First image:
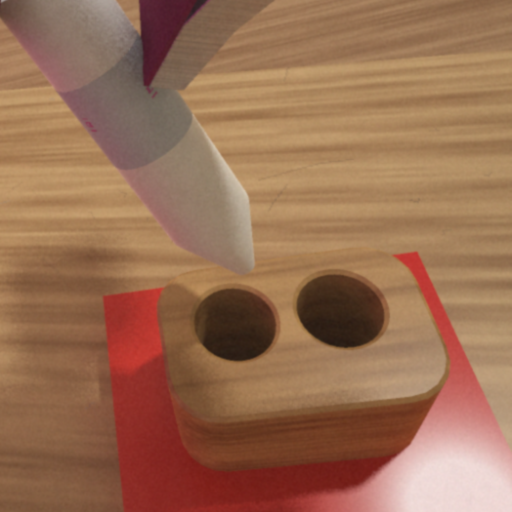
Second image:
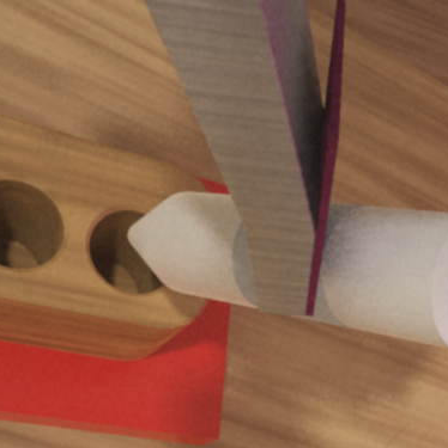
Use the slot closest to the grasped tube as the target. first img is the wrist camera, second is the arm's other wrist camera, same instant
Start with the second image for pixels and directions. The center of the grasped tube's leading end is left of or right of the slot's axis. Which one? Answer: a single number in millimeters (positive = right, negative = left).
-3.5
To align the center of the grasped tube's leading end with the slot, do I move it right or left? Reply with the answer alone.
Right
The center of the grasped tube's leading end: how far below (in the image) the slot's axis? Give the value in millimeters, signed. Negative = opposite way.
3.5
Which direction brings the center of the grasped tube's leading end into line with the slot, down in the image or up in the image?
Up
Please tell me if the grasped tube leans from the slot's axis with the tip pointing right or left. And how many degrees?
22° left
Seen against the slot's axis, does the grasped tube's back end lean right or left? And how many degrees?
22° right
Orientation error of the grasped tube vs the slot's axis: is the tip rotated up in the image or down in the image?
Up
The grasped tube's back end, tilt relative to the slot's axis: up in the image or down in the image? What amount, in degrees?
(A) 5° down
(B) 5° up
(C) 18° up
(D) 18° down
D
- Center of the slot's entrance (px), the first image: [234, 321]
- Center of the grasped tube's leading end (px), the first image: [244, 266]
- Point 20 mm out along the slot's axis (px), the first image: [232, 278]
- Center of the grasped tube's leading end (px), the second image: [138, 235]
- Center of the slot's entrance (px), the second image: [135, 250]
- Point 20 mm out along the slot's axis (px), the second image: [159, 218]
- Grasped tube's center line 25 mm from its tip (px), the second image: [220, 247]
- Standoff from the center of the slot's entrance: 17.8 mm
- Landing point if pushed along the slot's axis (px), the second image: [117, 263]
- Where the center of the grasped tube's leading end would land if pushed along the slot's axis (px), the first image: [245, 305]
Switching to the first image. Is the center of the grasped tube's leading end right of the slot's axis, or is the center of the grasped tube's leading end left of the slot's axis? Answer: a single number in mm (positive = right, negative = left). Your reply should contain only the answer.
2.5
